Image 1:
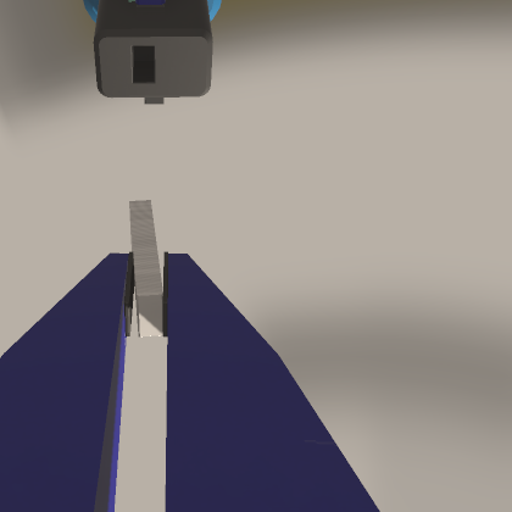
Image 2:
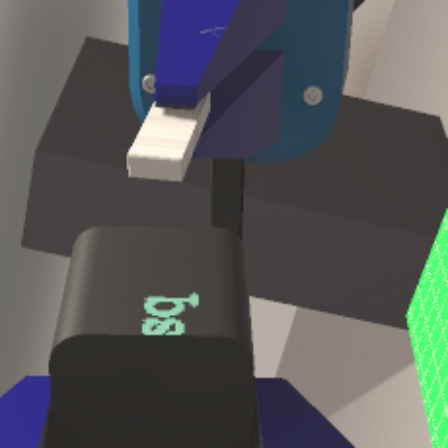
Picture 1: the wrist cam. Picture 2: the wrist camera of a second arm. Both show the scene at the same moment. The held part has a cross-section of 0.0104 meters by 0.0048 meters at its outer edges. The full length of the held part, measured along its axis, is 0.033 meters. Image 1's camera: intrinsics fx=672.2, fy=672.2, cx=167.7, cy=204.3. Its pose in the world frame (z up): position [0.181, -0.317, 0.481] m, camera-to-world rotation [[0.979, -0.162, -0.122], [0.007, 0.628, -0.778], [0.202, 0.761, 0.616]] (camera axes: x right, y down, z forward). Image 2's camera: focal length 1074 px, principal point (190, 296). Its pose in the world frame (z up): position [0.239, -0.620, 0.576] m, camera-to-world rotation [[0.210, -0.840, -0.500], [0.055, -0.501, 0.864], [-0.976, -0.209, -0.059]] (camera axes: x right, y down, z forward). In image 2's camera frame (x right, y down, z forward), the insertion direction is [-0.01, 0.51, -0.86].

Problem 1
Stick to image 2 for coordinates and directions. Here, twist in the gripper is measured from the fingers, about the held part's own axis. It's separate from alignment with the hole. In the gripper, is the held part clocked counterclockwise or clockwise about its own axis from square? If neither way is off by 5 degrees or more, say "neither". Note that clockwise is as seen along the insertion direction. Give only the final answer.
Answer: neither
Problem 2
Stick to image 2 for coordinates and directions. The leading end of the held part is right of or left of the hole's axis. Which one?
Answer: Left
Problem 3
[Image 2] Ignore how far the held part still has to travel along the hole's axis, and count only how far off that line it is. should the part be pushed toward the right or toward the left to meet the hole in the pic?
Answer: toward the right
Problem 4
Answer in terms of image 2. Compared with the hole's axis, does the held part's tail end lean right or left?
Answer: Right
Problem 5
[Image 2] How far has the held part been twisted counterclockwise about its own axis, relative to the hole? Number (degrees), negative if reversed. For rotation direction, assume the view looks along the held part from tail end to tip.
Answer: 0
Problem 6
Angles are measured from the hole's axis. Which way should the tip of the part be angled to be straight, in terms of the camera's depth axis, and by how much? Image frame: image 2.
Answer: Toward the camera, 5°
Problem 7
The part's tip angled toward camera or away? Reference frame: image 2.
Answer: away
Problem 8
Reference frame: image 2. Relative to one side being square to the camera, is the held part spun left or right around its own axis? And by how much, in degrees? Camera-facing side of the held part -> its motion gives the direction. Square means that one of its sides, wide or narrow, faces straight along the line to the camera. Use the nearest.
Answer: Left, 22 degrees
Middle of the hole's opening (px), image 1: (143, 64)
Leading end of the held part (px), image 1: (140, 219)
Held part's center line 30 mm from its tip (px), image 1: (149, 305)
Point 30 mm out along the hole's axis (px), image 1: (141, 124)
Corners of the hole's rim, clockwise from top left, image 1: (131, 46), (153, 46), (154, 82), (133, 82)
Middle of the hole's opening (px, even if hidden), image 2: (166, 349)
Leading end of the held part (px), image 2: (154, 168)
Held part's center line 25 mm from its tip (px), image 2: (179, 112)
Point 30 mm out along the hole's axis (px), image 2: (171, 248)
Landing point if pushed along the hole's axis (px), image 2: (138, 349)
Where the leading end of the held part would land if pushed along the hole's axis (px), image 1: (143, 76)
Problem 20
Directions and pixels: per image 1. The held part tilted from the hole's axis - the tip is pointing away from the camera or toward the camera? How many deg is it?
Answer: Away, 10 degrees
